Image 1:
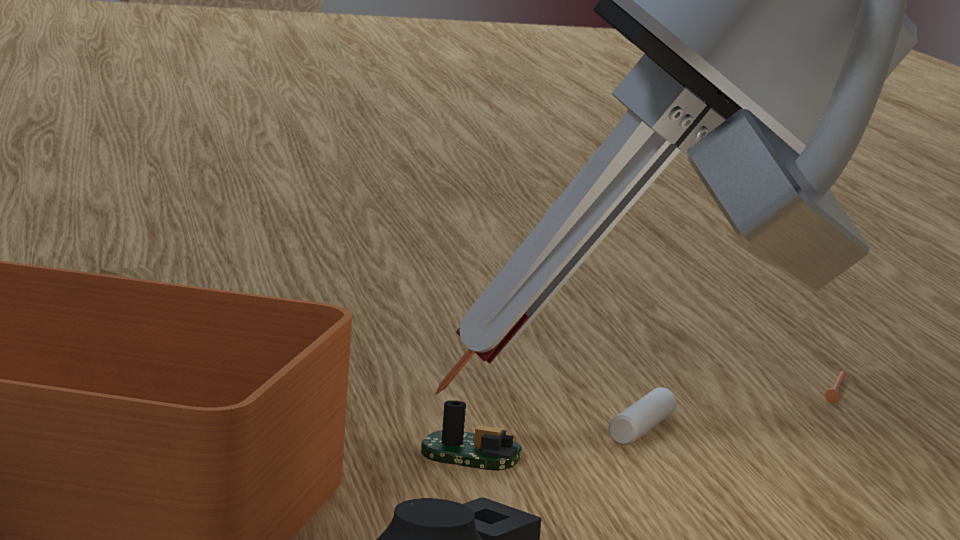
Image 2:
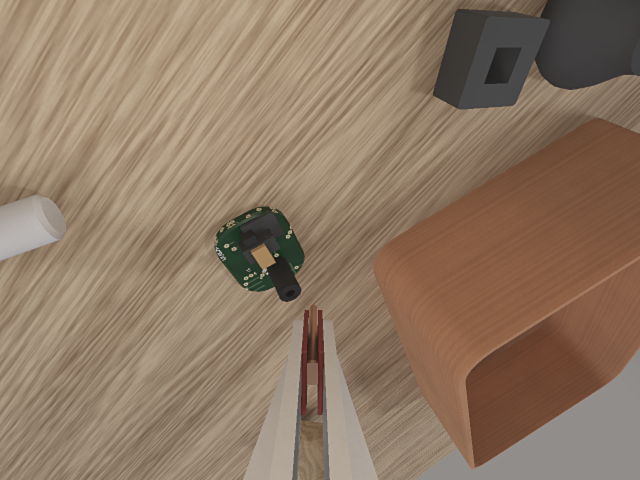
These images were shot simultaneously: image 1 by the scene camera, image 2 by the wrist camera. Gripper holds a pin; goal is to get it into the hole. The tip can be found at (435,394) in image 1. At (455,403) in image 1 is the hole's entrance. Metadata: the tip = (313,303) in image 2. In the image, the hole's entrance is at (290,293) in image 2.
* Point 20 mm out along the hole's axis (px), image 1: (459,345)
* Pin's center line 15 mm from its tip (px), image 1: (463,360)
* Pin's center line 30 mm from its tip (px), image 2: (312,355)
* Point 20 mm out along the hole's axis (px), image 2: (315,345)
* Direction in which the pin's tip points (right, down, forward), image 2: [-0.01, -0.24, 0.97]
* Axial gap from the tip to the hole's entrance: 3.5 mm
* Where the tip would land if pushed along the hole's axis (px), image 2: (309,295)
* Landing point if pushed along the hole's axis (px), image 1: (434,404)

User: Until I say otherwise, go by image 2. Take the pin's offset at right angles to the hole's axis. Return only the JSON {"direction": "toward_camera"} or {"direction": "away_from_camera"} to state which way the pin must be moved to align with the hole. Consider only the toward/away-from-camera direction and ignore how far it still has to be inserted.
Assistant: {"direction": "toward_camera"}

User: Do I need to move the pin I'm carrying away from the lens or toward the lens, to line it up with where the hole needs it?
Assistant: I need to move it toward the lens.

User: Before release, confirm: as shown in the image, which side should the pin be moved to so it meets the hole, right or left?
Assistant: Left

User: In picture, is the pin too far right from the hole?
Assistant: Yes

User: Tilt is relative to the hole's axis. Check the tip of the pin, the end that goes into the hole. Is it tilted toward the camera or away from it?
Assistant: Away from it

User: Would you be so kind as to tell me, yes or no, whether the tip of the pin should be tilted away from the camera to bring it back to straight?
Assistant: No

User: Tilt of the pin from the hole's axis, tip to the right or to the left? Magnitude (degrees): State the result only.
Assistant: Right, 12 deg

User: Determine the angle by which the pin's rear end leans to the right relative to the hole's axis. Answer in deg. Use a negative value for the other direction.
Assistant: -12
